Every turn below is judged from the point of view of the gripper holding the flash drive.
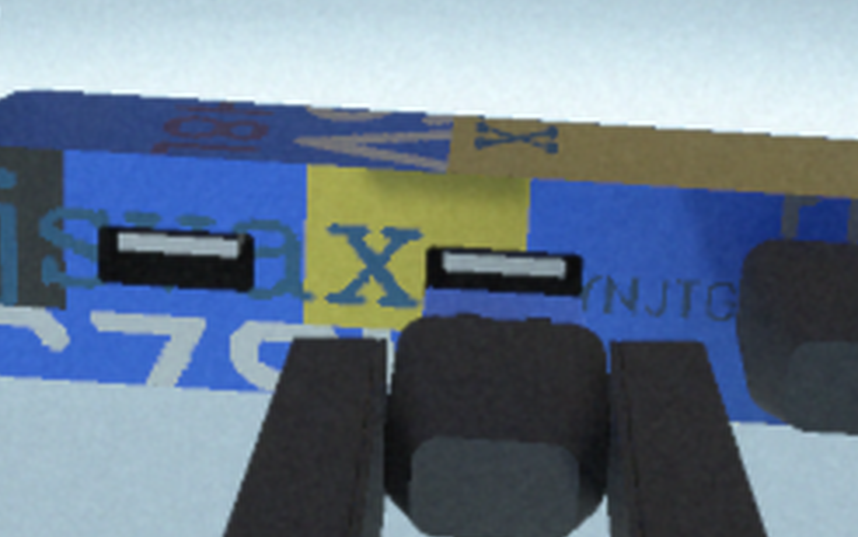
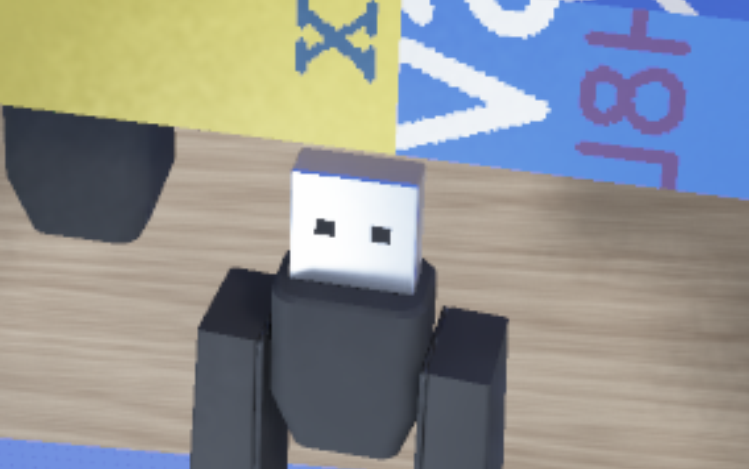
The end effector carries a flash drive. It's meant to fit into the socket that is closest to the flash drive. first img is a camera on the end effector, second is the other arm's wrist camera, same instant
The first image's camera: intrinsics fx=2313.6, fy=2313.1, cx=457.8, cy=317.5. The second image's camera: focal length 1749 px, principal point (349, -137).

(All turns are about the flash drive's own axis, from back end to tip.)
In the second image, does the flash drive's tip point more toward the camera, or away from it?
toward
